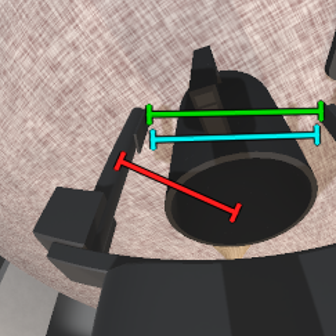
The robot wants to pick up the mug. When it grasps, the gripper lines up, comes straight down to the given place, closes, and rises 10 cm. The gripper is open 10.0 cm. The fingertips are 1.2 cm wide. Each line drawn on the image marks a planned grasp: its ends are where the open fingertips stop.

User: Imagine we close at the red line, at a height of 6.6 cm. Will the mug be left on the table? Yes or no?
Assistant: Yes
